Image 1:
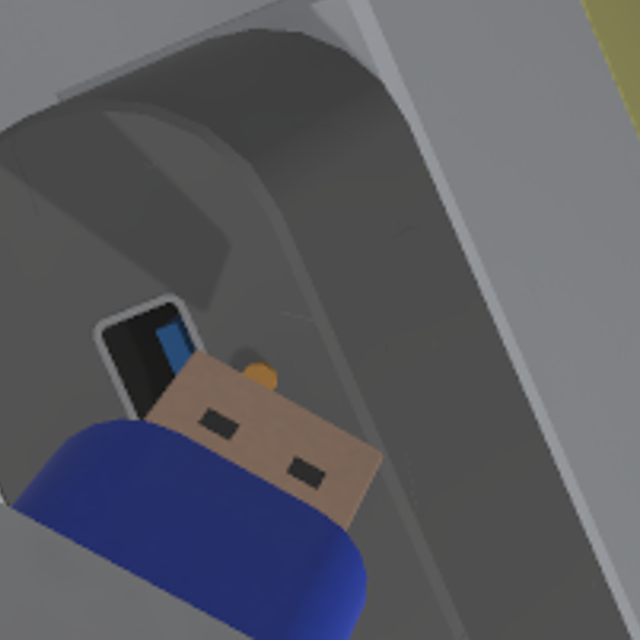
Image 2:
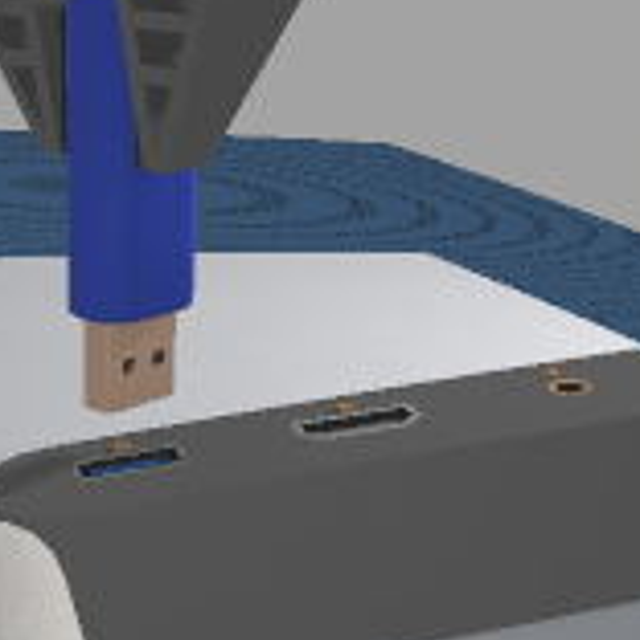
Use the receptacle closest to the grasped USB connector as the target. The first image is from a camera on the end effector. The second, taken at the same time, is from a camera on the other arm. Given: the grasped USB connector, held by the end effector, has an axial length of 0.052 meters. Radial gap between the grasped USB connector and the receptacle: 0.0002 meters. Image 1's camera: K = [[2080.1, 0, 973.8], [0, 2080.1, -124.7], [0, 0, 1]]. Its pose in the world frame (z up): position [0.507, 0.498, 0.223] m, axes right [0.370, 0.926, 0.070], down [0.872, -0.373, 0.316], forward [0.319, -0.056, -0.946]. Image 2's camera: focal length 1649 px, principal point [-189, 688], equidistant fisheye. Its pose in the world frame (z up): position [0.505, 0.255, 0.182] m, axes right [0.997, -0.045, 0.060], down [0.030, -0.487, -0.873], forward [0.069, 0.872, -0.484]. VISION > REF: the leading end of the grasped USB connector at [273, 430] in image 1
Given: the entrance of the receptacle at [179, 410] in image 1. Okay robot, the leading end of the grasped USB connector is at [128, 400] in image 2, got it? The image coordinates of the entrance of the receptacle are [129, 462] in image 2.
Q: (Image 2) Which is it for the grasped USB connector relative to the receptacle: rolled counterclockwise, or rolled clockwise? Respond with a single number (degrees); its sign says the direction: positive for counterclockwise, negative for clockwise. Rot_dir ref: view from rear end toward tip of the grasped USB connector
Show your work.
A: Across its tip, its midline runs from [115, 396] to [142, 405]
Matched to the receptacle, that would run from [125, 395] to [133, 406]
So it's rolled about 34° counterclockwise
Final answer: 34

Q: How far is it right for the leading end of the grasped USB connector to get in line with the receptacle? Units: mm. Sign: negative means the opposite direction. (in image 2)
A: -0.8

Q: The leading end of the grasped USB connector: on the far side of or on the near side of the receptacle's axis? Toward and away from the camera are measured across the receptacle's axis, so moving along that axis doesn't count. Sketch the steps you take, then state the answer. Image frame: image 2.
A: Image 2: tip at [128, 400], receptacle at [129, 462]
Image 1: tip at [273, 430], receptacle at [179, 410]
Let g be the gap along the axis, d the offset away from image 2's camera, and s the offset to the right in image 2
s ≈ 0.8 mm
In image 2 it looks 7.7 mm out along the axis: 0.92 g + 0.39 d = 7.7
In image 1 it looks -2.9 mm out along the axis: 0.48 g - 0.77 d + 0.42 s = -2.9
Solving: g = 5.2 mm, d = 7.5 mm
Final answer: Far side

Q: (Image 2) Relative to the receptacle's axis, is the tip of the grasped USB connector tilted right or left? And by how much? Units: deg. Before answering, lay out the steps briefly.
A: Tip at [128, 400]
30 mm back along its center line: [132, 163]
If it were straight, that would be at [97, 167]
The difference has a component of 35.1 px right
At about 8.47 px/mm, that's 35.1 / 8.47 = 4.1 mm
Its rear end leans asin(4.1 / 30) = 8° that way, so its tip points left
Final answer: Left, 8°

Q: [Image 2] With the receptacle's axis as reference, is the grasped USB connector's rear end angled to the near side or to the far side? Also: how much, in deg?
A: Far side, 2°

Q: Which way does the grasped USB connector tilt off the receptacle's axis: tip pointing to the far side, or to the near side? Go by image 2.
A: Near side
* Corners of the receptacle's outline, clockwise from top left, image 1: [98, 329], [174, 299], [259, 490], [184, 520]
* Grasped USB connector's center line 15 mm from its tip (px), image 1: [184, 575]
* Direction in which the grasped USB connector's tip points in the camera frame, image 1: [-0.04, -0.22, 0.98]
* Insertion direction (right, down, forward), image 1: [0.02, -0.09, 1.00]
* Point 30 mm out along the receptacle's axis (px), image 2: [99, 225]
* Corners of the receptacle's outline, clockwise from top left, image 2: [76, 464], [174, 446], [184, 461], [83, 479]
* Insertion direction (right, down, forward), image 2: [0.19, 0.85, 0.49]
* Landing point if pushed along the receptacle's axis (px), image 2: [133, 439]
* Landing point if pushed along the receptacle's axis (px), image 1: [304, 399]

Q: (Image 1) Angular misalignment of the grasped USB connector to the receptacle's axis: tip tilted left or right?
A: Left

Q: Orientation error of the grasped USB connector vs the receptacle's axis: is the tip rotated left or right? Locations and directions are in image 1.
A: Left
